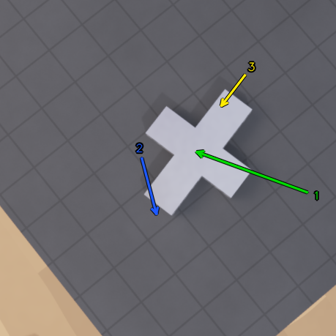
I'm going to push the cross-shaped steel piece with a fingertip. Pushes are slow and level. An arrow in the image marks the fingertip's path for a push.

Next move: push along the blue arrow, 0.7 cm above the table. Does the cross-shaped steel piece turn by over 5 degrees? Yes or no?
Yes
